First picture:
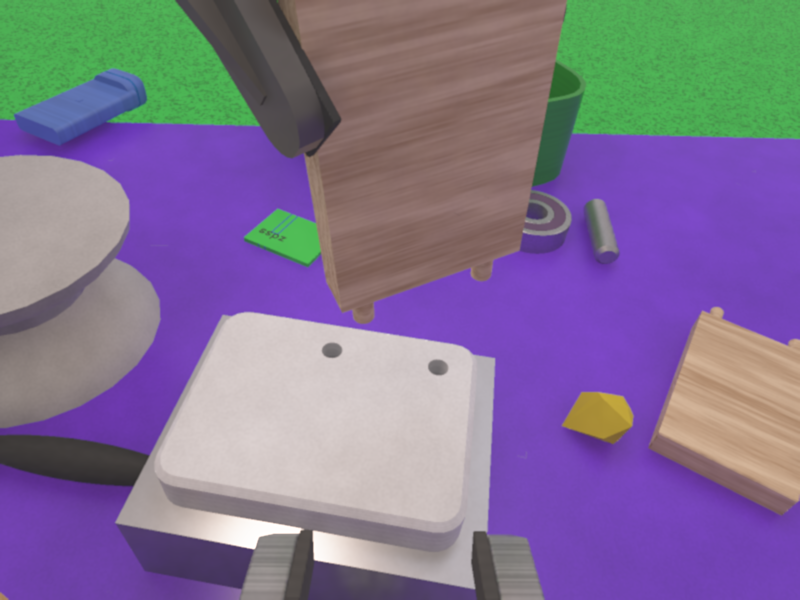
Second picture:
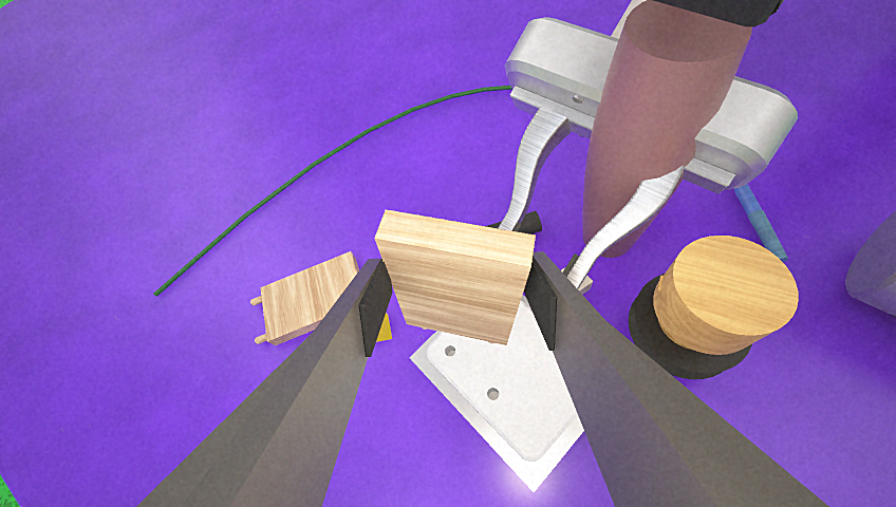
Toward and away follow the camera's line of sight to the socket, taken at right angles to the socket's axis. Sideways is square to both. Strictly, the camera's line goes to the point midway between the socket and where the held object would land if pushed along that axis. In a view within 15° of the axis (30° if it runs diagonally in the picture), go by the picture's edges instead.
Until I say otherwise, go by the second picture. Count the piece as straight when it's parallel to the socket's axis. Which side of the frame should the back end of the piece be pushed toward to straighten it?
Left

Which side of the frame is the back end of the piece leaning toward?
Right

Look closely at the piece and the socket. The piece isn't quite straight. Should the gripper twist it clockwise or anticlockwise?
clockwise

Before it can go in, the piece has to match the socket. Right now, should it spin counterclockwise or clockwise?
clockwise

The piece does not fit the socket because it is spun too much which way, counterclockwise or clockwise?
counterclockwise

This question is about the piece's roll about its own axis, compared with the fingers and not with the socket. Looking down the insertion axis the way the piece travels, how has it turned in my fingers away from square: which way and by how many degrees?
Clockwise, 15 degrees

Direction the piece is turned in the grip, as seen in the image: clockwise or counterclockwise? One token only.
clockwise

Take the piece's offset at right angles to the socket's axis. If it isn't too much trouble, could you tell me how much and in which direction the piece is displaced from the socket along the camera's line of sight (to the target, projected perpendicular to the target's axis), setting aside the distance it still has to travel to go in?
9.7 mm away from the camera
